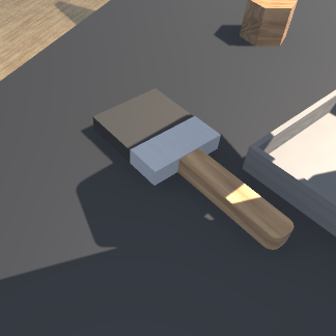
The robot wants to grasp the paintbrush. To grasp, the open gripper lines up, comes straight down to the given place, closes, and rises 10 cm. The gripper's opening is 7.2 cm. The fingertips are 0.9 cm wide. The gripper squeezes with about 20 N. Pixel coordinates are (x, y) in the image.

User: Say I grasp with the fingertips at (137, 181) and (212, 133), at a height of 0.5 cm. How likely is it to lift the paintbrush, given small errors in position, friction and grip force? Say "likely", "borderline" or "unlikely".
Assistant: likely
